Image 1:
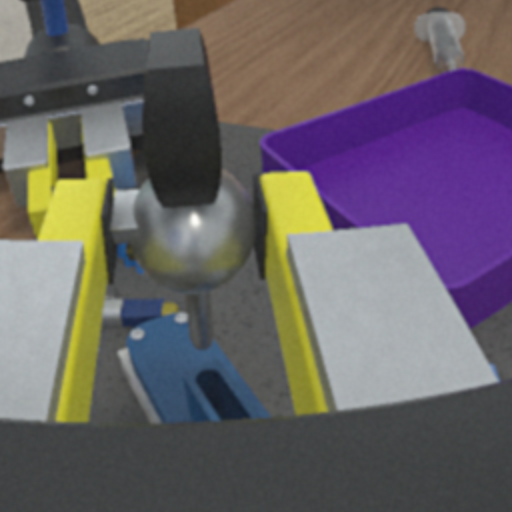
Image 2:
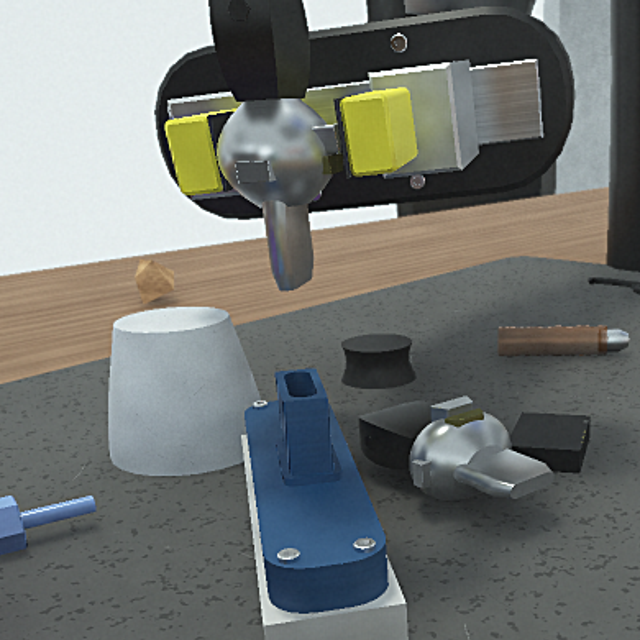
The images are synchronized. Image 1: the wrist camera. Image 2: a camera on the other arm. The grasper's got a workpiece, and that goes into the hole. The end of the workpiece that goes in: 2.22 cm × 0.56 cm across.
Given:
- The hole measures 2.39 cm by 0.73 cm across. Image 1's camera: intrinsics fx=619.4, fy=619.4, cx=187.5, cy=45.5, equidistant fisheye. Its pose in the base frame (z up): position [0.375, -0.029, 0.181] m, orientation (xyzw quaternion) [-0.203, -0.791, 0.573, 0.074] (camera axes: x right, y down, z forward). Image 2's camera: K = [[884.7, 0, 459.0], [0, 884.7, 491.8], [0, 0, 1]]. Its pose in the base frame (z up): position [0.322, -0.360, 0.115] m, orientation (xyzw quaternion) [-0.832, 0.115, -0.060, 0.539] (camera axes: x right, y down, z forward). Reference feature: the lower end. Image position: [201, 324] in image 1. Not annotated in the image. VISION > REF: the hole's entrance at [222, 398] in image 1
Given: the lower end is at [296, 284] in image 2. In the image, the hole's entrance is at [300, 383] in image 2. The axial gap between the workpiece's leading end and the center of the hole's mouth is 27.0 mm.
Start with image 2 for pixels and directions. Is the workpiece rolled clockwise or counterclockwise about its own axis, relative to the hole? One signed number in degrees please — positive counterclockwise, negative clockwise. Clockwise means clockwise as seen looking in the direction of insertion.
-23

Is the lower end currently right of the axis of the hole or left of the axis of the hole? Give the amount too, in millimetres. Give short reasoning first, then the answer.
Lower end at [296, 284], hole at [300, 383]
Gap along the axis ≈ 27.0 mm
Pushed straight in, it lands at [306, 387]
Its miss has a component of 5.9 px right
Scale that way ≈ 3.8 px/mm
Offset = 5.9 / 3.8 = 1.6 mm
Answer: 1.6 mm right

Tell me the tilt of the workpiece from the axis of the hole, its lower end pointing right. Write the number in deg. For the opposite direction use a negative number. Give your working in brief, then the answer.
Lower end at [296, 284]
50 mm back along its center line: [267, 64]
If it were straight, that would be at [274, 64]
The difference has a component of 7.0 px left
At about 4.43 px/mm, that's 7.0 / 4.43 = 1.6 mm
Its top leans asin(1.6 / 50) = 2° that way, so its lower end points right
Answer: 2

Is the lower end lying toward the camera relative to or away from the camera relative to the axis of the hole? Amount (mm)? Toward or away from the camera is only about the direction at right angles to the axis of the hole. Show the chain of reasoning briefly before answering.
Image 2: lower end at [296, 284], hole at [300, 383]
Image 1: lower end at [201, 324], hole at [222, 398]
Let g be the gap along the axis, d the offset away from image 2's camera, and s the offset to the right in image 2
s ≈ 1.6 mm
In image 2 it looks 24.9 mm out along the axis: 0.96 g + 0.29 d = 24.9
In image 1 it looks 18.8 mm out along the axis: 0.61 g - 0.76 d - 0.22 s = 18.8
Solving: g = 27.0 mm, d = -3.5 mm
Answer: 3.5 mm toward

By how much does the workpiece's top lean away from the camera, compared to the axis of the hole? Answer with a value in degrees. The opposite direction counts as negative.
1
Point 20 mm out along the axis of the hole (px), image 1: [215, 350]
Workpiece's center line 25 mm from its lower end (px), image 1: [193, 245]
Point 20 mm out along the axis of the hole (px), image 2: [292, 309]
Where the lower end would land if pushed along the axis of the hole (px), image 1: [211, 391]

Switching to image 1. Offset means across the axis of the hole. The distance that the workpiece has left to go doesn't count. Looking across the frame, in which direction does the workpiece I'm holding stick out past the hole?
To the left.

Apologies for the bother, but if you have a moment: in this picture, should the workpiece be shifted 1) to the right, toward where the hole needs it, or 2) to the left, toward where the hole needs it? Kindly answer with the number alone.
1
